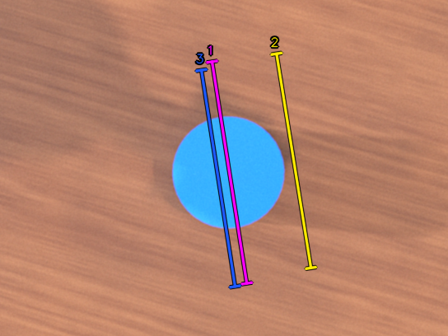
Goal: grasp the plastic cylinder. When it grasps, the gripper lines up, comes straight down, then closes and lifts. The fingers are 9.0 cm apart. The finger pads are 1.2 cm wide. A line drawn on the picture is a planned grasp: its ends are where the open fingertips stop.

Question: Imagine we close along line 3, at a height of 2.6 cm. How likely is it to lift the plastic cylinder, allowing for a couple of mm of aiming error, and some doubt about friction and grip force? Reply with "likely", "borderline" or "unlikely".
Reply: likely
